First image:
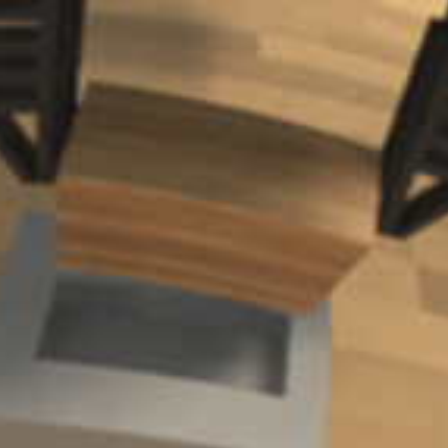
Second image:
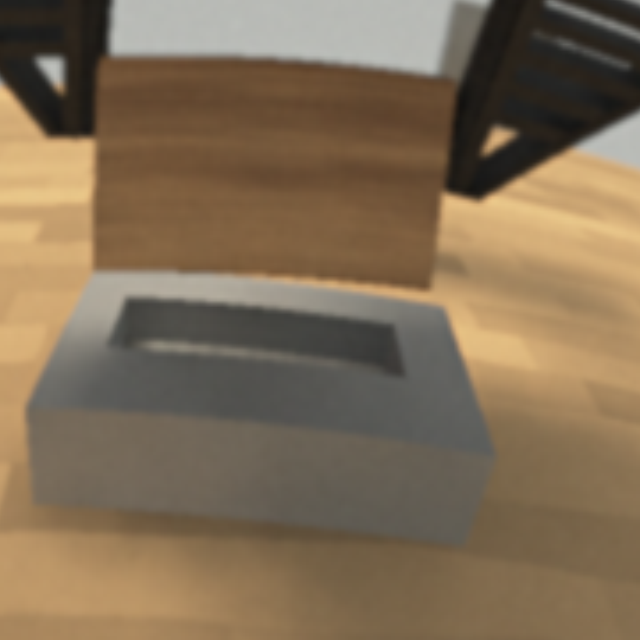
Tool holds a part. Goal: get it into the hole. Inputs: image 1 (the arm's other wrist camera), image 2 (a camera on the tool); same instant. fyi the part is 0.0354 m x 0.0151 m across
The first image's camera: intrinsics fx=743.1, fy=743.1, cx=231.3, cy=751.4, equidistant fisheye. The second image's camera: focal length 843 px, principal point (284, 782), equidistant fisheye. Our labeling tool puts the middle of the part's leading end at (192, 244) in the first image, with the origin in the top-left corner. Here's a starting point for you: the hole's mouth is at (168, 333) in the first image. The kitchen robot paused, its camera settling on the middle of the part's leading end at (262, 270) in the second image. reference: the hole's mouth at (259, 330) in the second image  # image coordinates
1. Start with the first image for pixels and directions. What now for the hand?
Tilt the part's top 4° left and 16° away from the camera, pivoting on its leading end. Move the part 8 mm toward the camera. Then push it straight in.

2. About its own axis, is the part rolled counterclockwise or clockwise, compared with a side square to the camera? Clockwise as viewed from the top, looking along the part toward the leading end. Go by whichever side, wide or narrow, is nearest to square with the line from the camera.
Counterclockwise

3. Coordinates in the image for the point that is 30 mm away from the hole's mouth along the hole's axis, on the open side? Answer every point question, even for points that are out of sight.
(203, 187)

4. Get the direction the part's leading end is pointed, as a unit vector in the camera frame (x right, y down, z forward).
[-0.22, -0.19, 0.96]

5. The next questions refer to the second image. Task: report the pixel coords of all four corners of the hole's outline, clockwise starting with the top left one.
(126, 295), (394, 324), (406, 378), (105, 346)

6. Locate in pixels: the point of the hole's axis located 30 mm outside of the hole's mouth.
(290, 106)

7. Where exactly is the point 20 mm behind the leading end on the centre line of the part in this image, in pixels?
(274, 101)

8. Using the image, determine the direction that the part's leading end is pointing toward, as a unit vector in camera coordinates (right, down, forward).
[-0.07, 0.76, 0.64]

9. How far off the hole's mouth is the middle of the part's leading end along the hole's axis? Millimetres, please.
12 mm

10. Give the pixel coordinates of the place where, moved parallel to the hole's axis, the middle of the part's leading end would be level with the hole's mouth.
(250, 357)

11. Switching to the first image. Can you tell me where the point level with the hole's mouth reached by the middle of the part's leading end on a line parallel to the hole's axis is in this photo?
(180, 294)

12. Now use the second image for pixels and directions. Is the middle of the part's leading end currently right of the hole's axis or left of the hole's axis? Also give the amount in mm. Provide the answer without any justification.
Left, 1 mm
